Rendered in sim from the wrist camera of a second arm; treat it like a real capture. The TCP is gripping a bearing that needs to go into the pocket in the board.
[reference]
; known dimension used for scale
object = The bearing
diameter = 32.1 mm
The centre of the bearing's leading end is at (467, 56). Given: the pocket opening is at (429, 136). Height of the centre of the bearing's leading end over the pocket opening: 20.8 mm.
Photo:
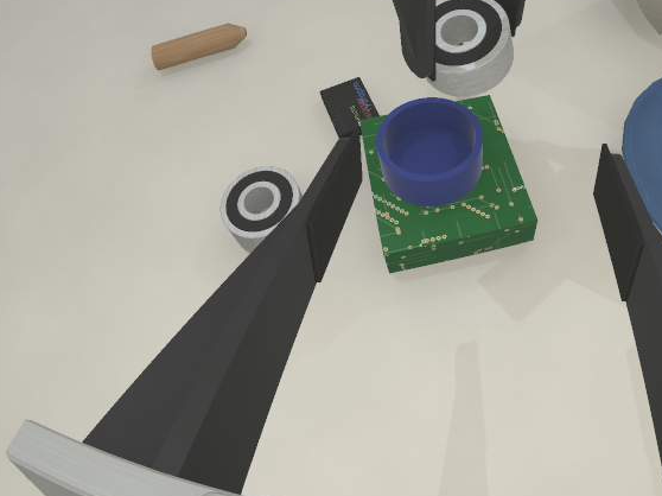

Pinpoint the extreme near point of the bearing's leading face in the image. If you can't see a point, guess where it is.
(471, 96)
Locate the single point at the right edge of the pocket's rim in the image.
(475, 134)
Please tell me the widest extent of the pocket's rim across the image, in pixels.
92 px
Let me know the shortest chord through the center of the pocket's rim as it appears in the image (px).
72 px
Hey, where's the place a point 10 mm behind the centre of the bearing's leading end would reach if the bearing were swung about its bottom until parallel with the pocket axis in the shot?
(466, 33)
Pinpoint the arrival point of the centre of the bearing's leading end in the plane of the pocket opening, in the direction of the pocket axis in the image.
(467, 97)
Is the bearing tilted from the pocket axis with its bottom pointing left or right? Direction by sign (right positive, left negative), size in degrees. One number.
10
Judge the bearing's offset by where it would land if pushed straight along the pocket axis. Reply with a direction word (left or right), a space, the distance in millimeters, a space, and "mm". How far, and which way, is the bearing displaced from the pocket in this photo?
right 14.2 mm
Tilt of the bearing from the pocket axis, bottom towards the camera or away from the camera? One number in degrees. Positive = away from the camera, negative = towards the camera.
13
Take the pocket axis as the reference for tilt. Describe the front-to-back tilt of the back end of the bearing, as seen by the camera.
Leaning toward the camera
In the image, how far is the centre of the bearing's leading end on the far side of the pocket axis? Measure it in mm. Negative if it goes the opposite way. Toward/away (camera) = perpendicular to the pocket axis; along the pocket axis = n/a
17.7
